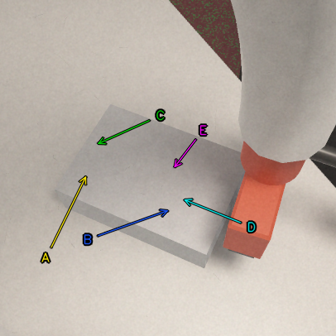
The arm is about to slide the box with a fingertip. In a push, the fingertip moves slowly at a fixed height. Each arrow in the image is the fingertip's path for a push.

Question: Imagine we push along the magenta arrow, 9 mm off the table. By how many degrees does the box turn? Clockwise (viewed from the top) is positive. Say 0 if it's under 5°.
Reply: 0

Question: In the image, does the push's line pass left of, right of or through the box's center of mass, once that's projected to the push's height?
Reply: Through it

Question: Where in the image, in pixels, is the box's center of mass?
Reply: (155, 182)

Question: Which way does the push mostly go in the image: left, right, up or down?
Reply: down

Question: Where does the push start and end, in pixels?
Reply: From (195, 139) to (174, 166)
